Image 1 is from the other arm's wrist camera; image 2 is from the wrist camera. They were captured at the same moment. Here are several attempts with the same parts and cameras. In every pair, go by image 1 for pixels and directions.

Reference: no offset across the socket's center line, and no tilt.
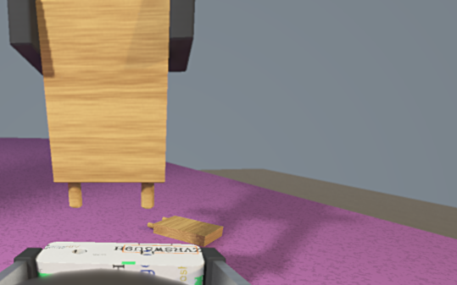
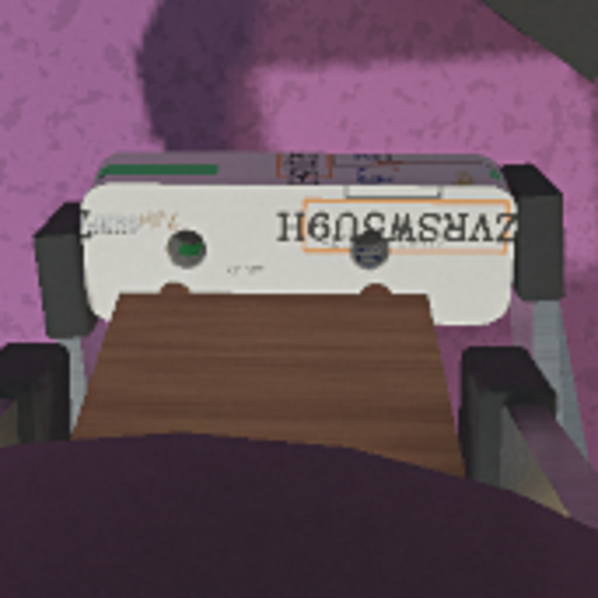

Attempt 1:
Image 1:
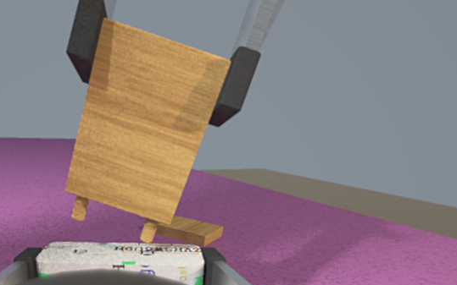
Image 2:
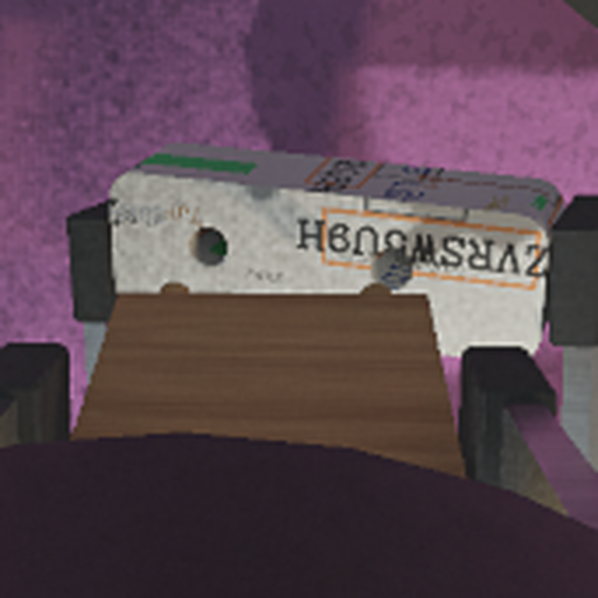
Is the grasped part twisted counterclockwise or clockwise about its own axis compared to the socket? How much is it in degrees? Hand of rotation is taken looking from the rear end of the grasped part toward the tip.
0 deg

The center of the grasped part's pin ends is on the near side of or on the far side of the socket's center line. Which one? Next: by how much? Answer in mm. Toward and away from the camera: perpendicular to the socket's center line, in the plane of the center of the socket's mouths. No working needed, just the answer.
Near side, 2.0 mm

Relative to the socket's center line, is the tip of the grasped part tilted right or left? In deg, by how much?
Left, 18 deg

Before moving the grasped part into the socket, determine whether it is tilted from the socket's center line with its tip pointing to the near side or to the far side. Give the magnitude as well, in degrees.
Far side, 3 deg

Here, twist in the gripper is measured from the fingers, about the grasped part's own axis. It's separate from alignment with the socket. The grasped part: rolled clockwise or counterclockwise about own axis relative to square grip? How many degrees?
0 deg

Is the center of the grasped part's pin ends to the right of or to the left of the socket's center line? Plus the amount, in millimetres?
Left, 0.2 mm
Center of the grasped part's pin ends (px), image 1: [111, 229]
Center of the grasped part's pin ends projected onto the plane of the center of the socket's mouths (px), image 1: [112, 253]
